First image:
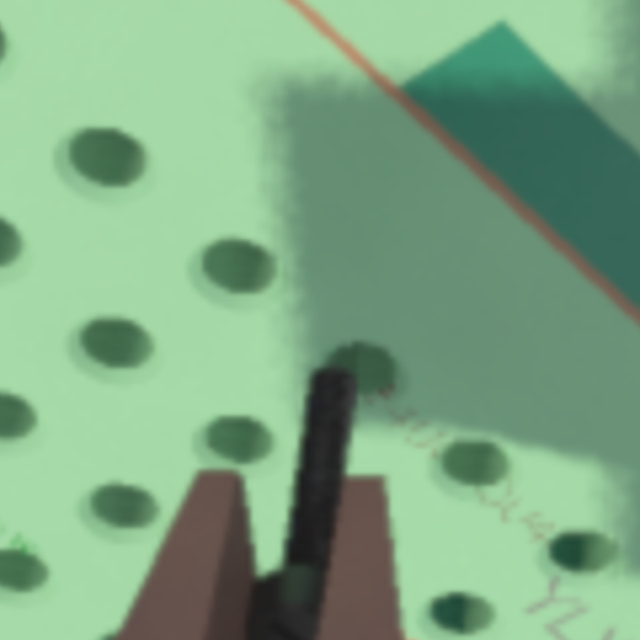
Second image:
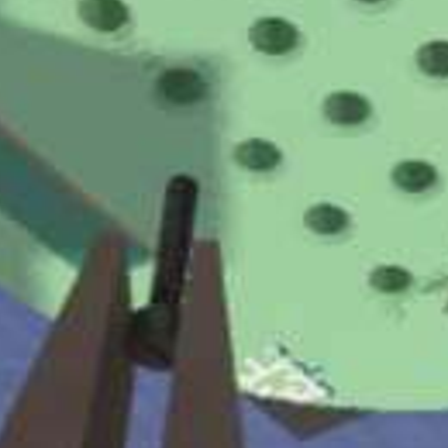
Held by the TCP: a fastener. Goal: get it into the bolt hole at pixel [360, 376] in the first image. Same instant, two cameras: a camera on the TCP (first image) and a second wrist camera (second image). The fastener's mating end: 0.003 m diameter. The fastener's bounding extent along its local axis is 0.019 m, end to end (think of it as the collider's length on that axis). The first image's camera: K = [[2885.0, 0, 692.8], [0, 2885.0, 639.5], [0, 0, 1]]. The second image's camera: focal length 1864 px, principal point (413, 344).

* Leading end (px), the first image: (333, 381)
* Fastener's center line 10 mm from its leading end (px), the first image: (315, 510)
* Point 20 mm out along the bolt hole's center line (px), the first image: (324, 631)
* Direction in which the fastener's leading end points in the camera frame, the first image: [0.02, -0.77, 0.64]
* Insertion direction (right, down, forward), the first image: [0.03, -0.77, 0.64]
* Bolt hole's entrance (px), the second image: (182, 92)
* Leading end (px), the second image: (183, 184)
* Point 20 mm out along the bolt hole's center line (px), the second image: (156, 258)
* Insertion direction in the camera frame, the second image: [0.03, -0.77, 0.64]
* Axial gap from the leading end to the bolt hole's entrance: 6.0 mm
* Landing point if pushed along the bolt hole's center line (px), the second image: (190, 137)
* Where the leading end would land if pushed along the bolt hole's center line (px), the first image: (344, 309)

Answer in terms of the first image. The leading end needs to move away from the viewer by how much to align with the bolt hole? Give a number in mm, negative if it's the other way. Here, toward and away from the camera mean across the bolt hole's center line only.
5.4

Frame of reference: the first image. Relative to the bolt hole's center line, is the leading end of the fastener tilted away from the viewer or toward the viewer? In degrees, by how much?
0°

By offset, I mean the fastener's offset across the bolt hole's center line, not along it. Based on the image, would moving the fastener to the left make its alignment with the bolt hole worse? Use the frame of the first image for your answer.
Yes

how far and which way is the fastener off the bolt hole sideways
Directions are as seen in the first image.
1.5 mm left

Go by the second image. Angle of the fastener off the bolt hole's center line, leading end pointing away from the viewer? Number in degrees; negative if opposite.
0

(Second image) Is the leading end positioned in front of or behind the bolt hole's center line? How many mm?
5.4 mm behind

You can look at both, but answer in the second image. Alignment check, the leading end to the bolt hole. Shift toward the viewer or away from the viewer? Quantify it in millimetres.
5.4 mm toward
